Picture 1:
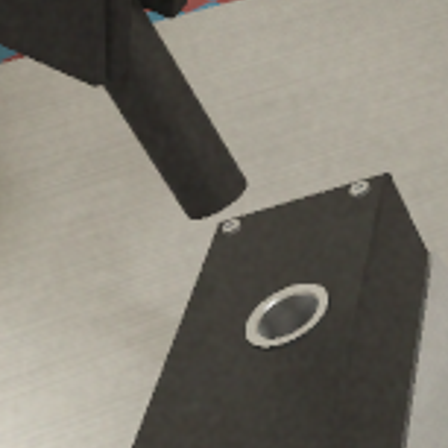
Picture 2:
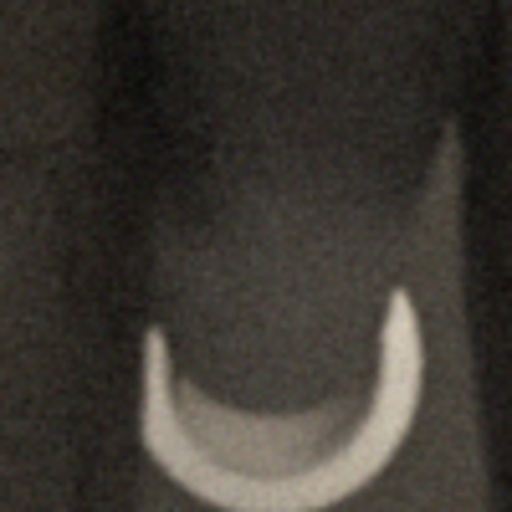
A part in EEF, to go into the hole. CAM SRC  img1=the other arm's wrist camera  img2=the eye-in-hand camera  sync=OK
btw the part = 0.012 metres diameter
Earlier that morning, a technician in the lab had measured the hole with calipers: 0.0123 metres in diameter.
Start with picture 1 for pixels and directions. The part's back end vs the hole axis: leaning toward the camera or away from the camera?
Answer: away
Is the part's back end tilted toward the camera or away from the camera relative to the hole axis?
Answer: away
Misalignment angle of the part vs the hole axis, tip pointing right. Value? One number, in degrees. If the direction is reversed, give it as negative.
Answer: 1
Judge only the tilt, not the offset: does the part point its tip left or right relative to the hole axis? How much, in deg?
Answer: right, 1 degree
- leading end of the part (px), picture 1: [216, 198]
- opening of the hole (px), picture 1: [286, 314]
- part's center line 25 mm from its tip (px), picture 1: [139, 73]
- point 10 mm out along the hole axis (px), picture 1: [262, 273]
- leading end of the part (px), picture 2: [271, 293]
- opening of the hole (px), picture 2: [273, 361]
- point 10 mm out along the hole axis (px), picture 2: [272, 339]
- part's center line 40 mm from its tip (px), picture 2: [297, 79]
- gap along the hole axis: 27.2 mm
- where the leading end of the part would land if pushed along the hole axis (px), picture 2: [273, 359]
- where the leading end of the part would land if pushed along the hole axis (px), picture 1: [285, 314]
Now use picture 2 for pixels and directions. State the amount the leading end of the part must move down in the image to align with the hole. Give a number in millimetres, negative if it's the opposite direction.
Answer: 0.1
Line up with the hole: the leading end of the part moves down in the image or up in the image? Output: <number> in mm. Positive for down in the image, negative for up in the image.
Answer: 0.1
